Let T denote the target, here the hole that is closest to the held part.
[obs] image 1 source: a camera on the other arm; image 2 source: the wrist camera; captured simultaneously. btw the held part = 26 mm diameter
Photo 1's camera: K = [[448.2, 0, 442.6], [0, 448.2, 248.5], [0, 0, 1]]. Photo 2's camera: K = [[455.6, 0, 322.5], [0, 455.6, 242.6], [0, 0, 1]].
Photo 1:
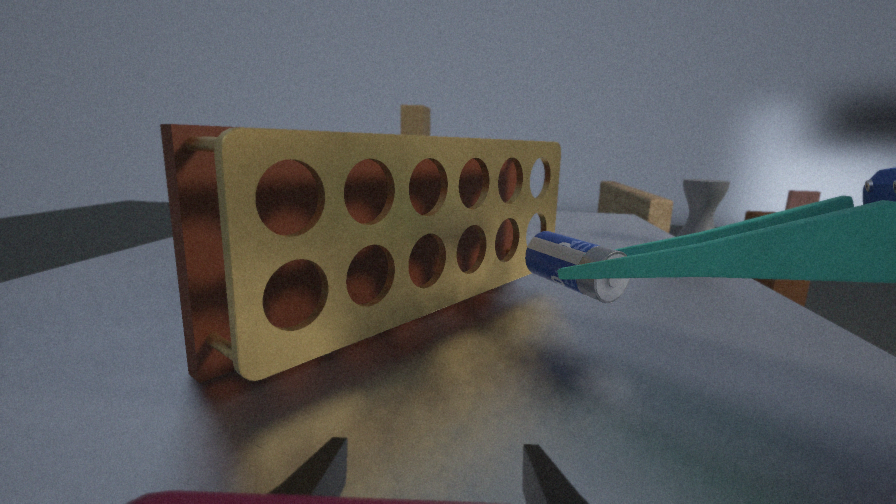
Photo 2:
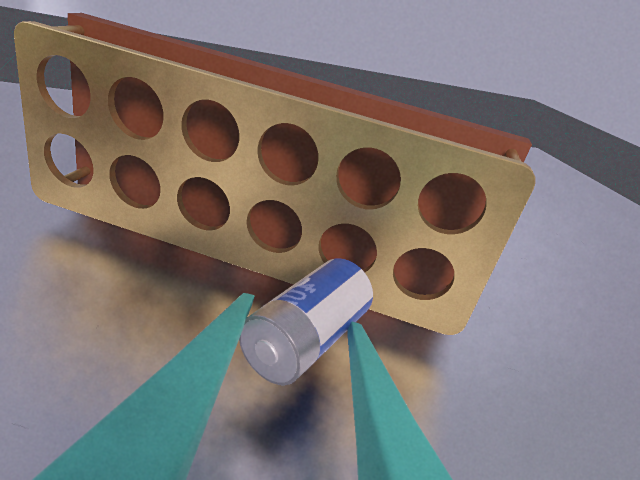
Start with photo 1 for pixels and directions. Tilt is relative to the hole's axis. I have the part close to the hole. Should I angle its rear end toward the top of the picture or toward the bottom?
Top
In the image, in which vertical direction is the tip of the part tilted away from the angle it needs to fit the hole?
Up
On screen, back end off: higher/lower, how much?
Lower, 6.0°
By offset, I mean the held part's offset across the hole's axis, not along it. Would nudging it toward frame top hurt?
No
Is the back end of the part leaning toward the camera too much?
Yes
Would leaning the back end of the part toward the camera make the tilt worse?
Yes
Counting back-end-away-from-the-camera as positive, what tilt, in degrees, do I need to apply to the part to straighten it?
18.7 degrees
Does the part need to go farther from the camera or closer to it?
Closer to the camera, by 5.5 mm.
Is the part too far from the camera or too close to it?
Too far from the camera, by 5.5 mm.
